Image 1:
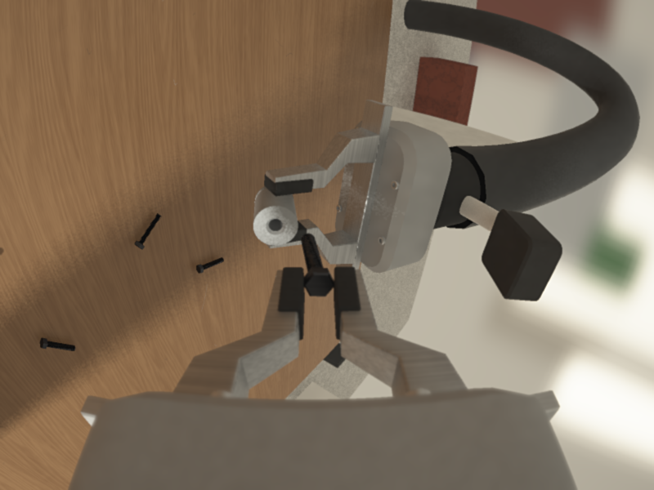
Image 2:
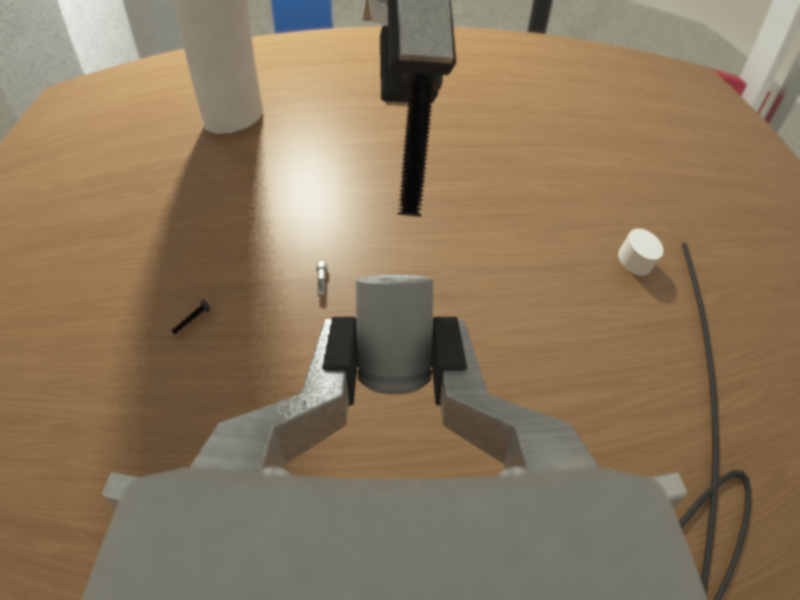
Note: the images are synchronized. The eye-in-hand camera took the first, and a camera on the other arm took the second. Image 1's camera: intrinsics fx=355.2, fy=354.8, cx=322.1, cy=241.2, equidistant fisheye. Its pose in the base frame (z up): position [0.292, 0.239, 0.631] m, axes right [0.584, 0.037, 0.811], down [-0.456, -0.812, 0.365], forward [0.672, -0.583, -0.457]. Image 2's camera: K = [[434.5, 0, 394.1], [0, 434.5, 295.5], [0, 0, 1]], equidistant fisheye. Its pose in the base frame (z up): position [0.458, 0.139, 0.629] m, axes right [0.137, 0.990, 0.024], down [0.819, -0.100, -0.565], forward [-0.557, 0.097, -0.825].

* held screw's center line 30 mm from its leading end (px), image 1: (317, 276)
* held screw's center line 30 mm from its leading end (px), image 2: (421, 92)
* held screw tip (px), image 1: (307, 239)
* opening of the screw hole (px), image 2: (394, 279)
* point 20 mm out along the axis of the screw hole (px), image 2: (394, 203)
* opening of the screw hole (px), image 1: (275, 226)
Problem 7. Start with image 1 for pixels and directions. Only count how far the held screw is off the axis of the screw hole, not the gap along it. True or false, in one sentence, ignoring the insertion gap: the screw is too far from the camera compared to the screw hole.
False, it is not too far from the camera.
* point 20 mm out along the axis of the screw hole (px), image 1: (277, 249)
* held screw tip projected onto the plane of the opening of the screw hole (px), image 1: (304, 221)
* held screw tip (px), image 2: (409, 215)
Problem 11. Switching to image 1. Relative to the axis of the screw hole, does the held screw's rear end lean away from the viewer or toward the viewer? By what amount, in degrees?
toward, 5°
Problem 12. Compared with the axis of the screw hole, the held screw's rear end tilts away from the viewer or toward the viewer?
toward
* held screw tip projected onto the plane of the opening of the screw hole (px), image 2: (409, 285)
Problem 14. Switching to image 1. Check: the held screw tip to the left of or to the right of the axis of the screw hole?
right
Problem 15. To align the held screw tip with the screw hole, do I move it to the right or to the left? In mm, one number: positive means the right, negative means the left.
-13.2
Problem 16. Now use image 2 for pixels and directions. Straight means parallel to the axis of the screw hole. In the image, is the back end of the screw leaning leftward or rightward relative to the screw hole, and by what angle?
Rightward, 5°
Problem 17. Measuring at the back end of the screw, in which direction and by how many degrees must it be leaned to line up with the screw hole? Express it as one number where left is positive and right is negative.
+5°
